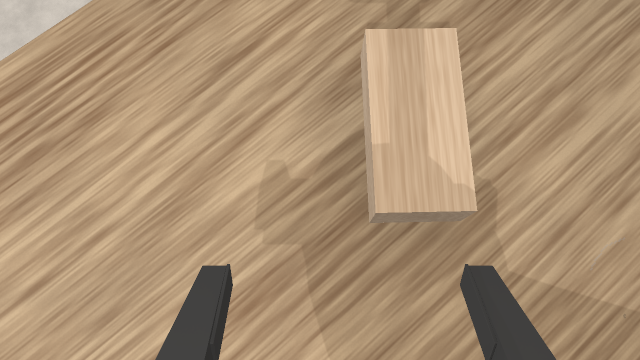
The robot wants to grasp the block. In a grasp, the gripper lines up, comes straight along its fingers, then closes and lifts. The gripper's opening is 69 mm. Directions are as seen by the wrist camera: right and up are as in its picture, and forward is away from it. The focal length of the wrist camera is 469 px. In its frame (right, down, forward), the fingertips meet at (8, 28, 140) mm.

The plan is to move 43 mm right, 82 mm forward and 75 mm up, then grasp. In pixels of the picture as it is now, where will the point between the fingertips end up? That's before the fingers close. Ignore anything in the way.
(427, 80)

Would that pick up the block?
Yes.

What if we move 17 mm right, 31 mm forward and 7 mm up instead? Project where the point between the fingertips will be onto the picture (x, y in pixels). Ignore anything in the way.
(389, 236)

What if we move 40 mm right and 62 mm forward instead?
(432, 245)

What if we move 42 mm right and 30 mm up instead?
(488, 173)

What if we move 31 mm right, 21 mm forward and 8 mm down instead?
(434, 284)
